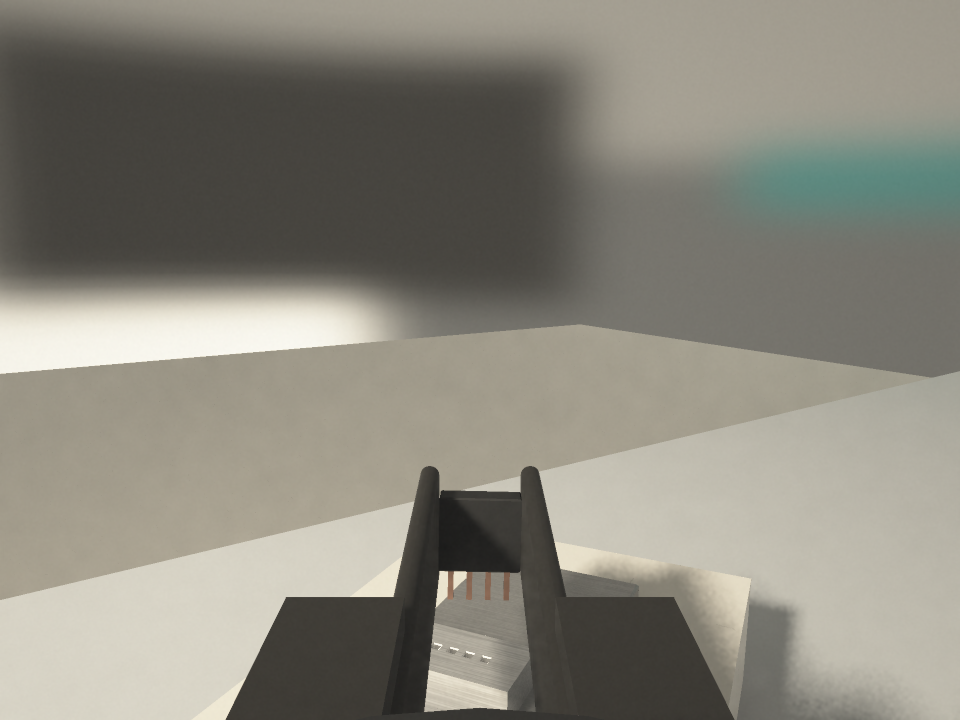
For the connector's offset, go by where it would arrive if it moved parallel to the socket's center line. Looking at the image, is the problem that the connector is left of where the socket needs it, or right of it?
It's right of it.
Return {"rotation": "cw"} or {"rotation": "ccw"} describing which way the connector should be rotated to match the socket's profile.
{"rotation": "cw"}
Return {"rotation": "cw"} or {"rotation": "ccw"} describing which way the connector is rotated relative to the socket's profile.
{"rotation": "ccw"}
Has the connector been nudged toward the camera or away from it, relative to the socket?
Toward it
